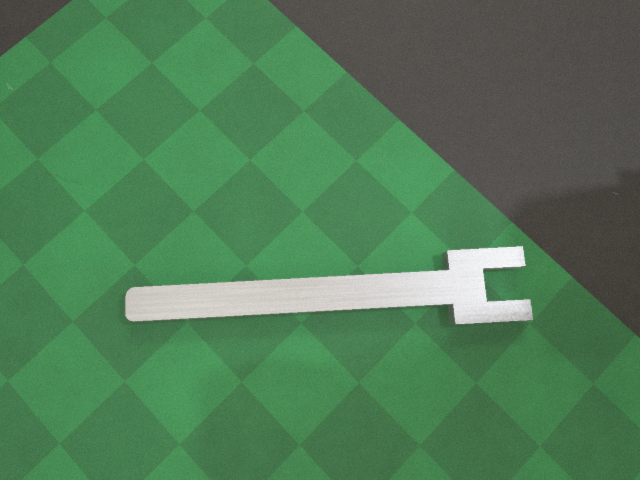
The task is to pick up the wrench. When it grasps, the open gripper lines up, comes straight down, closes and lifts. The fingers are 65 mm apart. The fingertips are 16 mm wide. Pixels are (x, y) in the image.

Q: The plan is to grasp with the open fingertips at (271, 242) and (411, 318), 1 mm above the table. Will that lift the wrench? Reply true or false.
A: false
